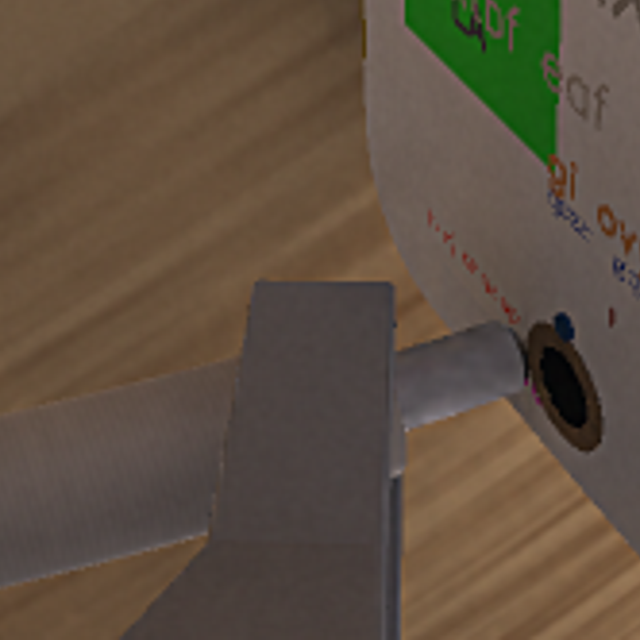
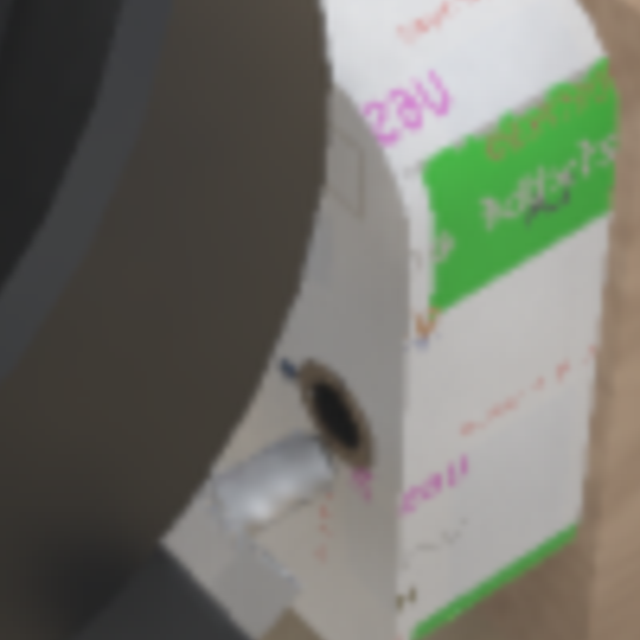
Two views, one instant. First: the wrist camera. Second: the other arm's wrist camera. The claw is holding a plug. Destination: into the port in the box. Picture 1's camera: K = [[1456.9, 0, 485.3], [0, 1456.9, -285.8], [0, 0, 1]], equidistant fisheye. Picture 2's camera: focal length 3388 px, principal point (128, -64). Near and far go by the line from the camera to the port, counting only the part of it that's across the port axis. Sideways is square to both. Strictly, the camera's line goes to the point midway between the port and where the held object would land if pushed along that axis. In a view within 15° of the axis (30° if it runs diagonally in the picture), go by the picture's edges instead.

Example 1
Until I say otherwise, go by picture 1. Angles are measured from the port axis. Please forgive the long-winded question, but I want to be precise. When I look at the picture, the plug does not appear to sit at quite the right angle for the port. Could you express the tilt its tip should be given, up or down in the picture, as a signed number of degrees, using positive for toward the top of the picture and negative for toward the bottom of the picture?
+2°

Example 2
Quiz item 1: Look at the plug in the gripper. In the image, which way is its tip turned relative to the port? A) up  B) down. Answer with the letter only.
B

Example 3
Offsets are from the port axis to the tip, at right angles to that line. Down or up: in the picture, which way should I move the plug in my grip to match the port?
down

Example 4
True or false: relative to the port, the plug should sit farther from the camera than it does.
False
